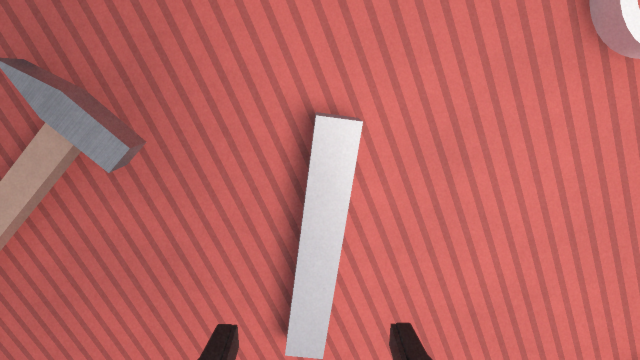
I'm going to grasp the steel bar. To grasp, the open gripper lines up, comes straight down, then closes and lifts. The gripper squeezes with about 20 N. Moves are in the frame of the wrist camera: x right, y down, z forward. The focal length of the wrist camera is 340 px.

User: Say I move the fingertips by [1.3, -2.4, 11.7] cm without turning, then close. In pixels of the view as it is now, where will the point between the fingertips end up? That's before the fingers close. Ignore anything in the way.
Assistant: [332, 238]

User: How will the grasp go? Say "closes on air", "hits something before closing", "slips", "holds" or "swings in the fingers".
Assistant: holds

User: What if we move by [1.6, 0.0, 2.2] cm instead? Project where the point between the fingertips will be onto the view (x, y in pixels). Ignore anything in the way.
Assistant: [345, 315]

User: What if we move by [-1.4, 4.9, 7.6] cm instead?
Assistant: [296, 355]

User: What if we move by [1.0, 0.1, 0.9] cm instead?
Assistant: [334, 329]

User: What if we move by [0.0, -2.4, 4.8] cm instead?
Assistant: [315, 258]
